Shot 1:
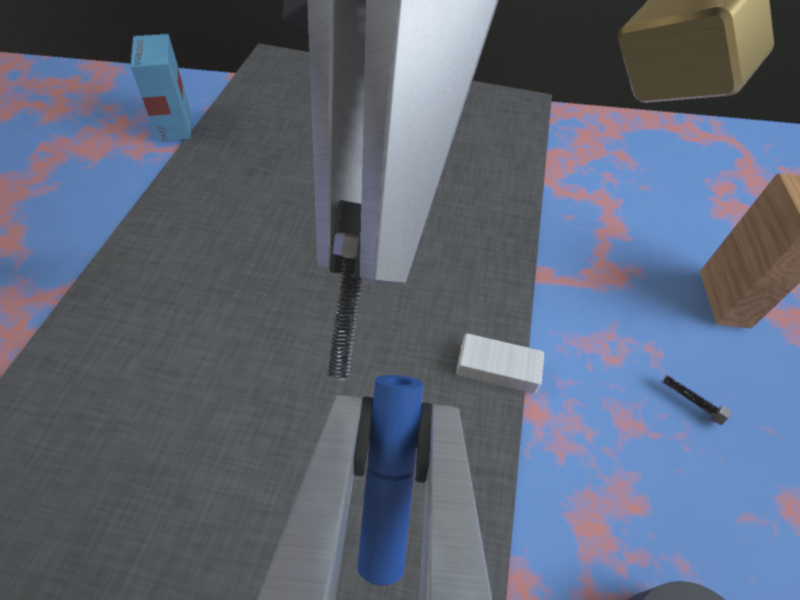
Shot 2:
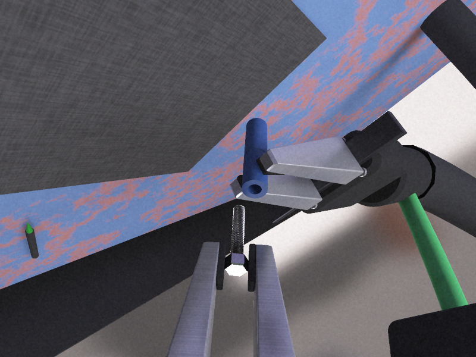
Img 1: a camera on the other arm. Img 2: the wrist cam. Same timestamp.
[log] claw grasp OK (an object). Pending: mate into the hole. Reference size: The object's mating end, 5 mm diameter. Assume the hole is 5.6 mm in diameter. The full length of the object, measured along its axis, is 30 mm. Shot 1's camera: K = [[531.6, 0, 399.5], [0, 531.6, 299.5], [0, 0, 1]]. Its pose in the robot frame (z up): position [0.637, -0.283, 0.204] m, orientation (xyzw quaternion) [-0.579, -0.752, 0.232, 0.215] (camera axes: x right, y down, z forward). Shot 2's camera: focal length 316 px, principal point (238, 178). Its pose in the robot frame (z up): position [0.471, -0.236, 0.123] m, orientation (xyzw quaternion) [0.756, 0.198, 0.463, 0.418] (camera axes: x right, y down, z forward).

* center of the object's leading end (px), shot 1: (337, 376)
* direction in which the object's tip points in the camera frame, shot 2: [0.04, -0.66, 0.75]
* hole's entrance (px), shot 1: (399, 381)
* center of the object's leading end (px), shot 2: (239, 208)
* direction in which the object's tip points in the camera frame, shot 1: [-0.15, 0.98, 0.10]
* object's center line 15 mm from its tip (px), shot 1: (347, 306)
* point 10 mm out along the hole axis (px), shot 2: (254, 208)

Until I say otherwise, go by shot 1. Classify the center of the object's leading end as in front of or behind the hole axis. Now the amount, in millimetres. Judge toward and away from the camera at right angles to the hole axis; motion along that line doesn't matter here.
in front, 2 mm

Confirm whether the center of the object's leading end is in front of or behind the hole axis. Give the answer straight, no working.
in front

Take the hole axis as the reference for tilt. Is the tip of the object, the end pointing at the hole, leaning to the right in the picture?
No

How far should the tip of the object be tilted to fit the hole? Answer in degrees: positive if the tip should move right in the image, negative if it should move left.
+3°
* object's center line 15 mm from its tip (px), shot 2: (237, 236)
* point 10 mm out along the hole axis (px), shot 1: (403, 335)
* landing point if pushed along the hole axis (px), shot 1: (337, 378)
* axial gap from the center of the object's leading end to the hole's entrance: 0 mm
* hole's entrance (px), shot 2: (254, 189)
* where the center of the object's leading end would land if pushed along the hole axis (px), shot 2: (239, 208)

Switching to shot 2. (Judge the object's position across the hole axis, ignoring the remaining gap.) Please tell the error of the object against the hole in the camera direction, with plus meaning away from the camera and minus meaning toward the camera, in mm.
+12 mm

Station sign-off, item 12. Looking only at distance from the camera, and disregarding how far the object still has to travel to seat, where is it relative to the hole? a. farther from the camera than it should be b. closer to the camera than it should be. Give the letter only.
a
